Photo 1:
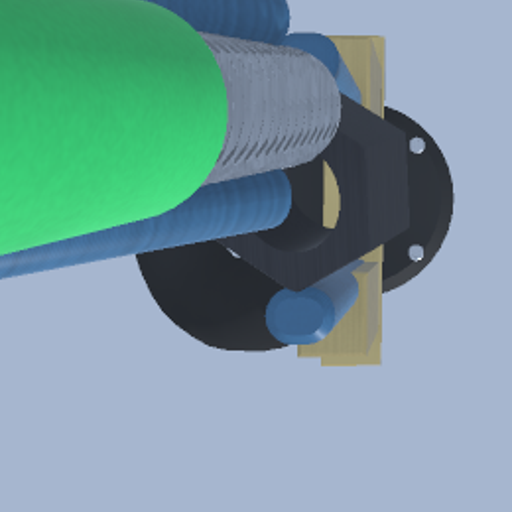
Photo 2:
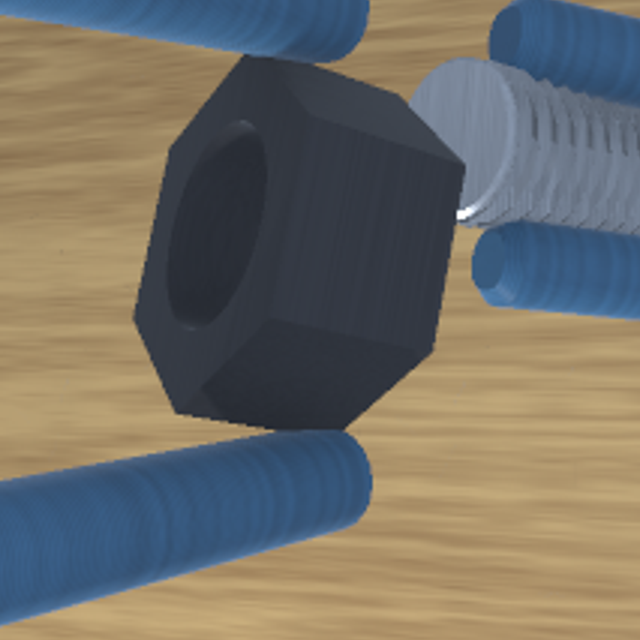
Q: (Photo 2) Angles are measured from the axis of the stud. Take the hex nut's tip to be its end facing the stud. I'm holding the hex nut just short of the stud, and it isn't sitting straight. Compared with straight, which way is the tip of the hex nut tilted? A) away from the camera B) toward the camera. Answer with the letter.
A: B
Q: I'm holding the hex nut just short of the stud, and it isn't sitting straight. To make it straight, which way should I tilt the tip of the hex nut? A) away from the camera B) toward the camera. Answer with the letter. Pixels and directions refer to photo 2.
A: A
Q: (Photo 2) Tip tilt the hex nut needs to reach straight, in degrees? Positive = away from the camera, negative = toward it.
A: +12°
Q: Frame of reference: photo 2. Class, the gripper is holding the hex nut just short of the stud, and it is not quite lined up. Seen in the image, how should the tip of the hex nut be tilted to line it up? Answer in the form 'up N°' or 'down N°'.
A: up 5°
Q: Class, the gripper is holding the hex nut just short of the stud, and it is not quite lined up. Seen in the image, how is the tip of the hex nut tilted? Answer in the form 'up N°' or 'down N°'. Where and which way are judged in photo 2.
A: down 5°
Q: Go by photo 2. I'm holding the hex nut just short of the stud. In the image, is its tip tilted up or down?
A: Down
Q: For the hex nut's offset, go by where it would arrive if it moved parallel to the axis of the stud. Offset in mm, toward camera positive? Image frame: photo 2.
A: 7 mm
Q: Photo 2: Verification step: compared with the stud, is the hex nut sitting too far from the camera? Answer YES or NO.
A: NO
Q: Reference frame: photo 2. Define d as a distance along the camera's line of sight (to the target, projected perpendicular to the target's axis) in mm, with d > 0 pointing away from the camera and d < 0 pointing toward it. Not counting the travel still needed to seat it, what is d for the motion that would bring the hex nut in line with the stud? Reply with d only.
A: 7
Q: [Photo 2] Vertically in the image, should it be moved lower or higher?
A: Higher
